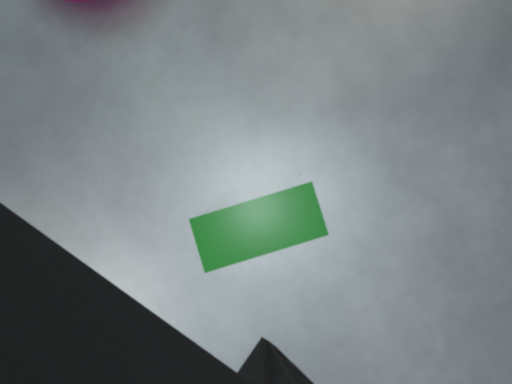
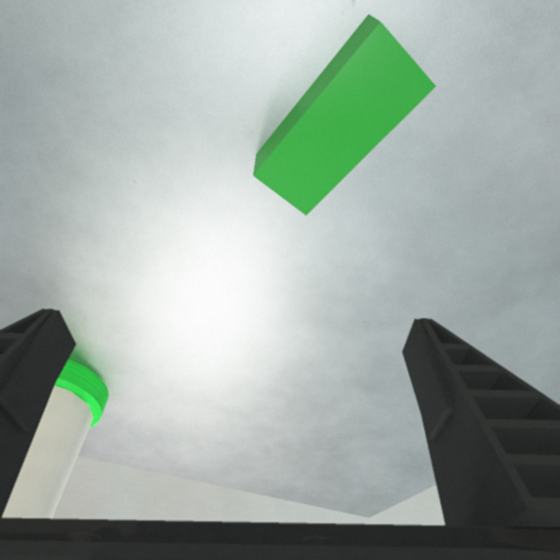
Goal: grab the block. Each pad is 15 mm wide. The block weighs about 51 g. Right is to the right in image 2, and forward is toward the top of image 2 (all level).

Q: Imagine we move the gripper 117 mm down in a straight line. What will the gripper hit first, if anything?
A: The table
